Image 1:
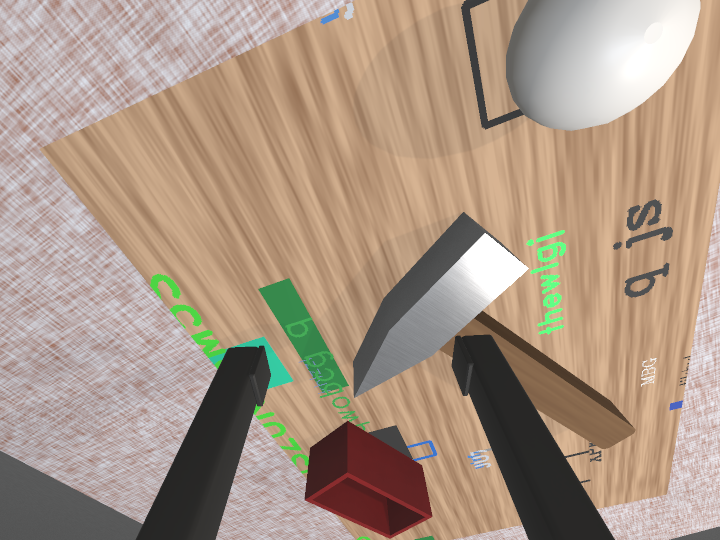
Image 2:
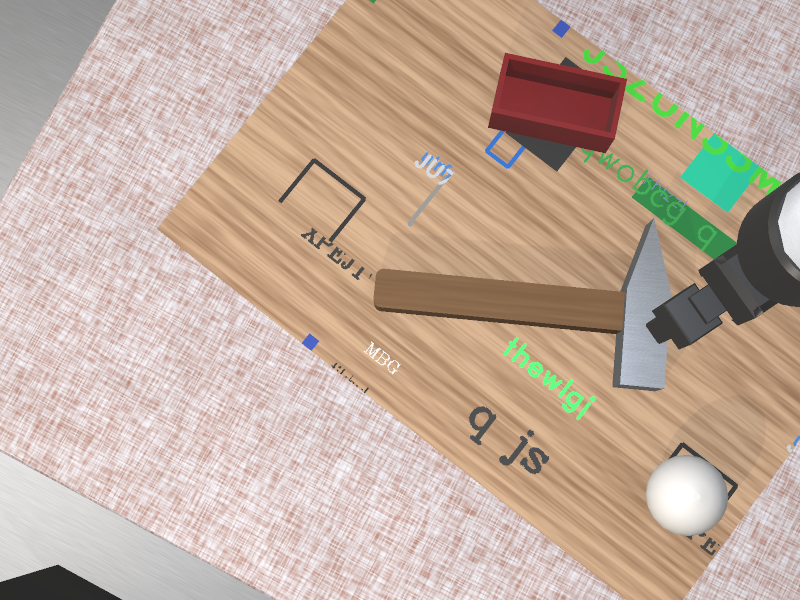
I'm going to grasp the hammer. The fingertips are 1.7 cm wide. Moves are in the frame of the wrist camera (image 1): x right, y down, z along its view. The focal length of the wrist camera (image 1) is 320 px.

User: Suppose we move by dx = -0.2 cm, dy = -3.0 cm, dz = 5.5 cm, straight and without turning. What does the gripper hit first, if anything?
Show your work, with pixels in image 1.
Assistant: Path of the gripper's tip: (360, 355) to (357, 280)
Height above the table: 6.7 cm to 0.5 cm
After 3.6 cm, a finger hits the hammer at (437, 289).
Answer: The hammer

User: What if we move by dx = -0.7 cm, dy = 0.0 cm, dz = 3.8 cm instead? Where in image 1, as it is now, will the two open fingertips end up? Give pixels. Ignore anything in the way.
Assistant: (275, 340) and (418, 333)

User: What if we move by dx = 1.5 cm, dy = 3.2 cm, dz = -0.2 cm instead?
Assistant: (304, 438) and (491, 428)

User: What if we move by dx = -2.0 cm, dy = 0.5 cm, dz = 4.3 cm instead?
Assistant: (253, 347) and (393, 340)

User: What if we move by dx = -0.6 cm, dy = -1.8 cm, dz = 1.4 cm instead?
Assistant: (263, 312) and (430, 304)

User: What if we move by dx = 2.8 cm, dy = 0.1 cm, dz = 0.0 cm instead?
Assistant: (336, 363) and (520, 353)

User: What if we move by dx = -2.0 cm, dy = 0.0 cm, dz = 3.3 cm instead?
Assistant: (247, 342) and (395, 335)

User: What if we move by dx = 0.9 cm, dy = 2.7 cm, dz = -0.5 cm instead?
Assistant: (287, 431) and (480, 421)

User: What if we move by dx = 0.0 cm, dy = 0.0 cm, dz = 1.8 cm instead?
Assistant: (278, 349) and (442, 341)
